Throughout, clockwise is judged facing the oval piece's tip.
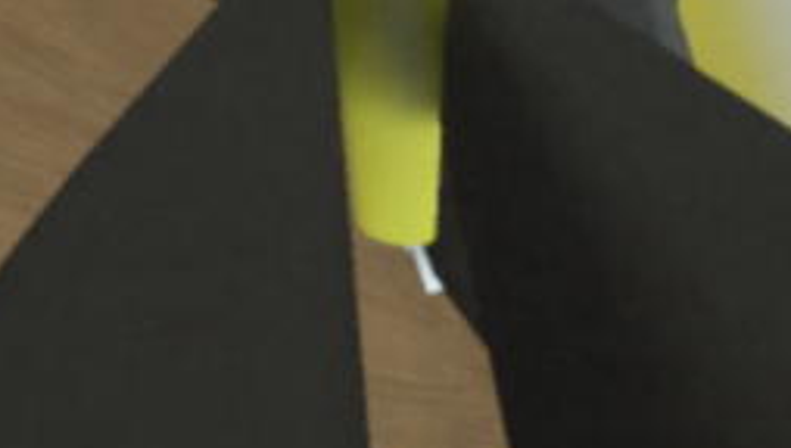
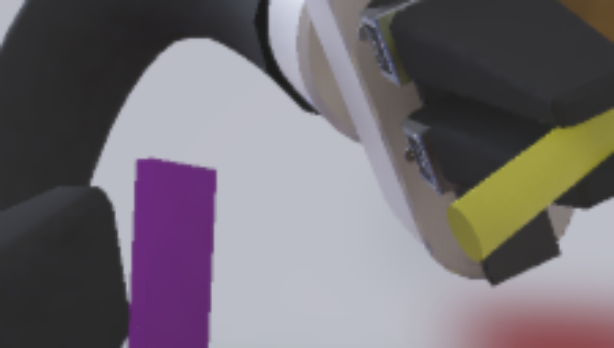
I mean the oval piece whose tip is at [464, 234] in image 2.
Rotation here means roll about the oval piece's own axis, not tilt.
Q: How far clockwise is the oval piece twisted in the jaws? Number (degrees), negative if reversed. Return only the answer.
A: -15
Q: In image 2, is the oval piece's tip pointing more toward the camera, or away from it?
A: Toward
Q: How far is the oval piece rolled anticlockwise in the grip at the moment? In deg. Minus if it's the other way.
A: 15
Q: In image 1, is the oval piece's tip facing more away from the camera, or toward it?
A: Away
